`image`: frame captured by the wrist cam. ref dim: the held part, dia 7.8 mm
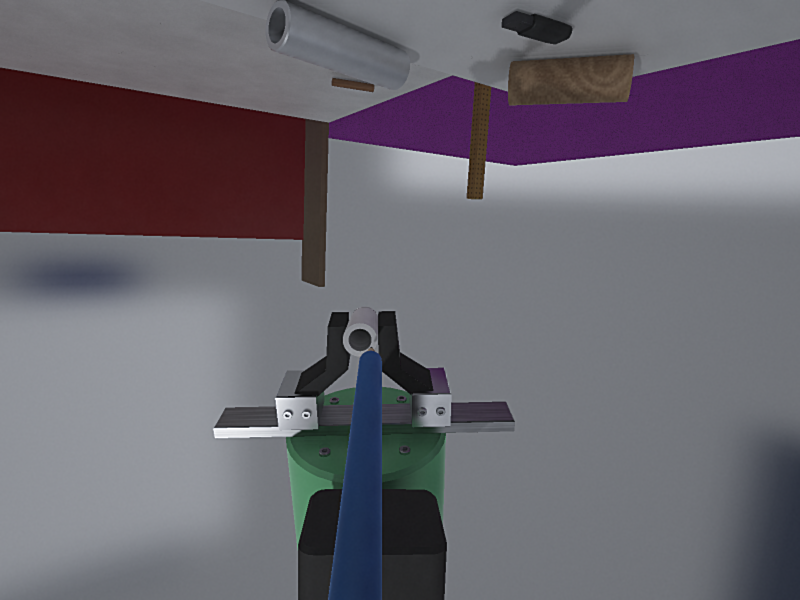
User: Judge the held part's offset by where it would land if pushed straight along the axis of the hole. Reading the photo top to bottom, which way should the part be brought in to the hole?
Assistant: Toward the top

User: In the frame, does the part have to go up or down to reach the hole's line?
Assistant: It has to go up in the frame.

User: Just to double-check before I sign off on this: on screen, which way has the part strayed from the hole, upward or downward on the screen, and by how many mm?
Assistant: Downward, 2.5 mm

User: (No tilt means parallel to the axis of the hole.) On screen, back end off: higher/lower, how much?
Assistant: Lower, 4°

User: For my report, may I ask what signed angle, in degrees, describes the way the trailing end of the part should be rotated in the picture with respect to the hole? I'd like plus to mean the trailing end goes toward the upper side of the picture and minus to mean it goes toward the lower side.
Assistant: +4°

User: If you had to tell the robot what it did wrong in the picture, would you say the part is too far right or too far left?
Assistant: I'd say it's too far right.
